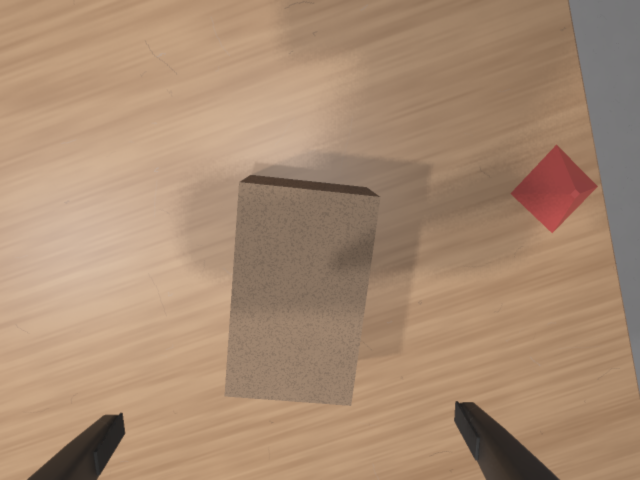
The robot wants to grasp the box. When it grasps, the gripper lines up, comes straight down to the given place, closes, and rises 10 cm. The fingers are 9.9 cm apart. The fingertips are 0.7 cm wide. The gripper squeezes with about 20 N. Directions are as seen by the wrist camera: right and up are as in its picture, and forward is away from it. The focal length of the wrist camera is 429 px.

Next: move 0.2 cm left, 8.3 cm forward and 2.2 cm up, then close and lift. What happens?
The fingers miss it, and close on air.

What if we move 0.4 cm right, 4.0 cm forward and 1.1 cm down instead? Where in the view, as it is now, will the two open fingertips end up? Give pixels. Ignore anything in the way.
(180, 407) and (433, 398)
